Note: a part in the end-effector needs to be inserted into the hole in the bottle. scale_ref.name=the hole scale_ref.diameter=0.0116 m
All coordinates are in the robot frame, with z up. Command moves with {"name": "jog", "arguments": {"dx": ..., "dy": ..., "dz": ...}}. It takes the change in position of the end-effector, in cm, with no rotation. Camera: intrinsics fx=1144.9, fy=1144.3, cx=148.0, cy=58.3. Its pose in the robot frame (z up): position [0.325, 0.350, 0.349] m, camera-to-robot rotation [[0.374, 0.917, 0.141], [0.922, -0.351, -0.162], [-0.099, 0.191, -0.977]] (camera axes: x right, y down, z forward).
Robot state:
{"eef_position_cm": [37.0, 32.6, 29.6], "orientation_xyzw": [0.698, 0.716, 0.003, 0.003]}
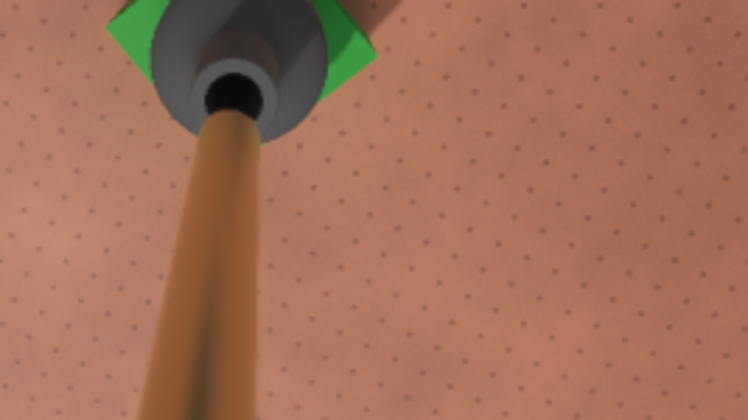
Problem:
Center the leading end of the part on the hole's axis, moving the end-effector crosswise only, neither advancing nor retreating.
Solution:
{"name": "jog", "arguments": {"dx": 0.0, "dy": 0.0, "dz": 0.0}}
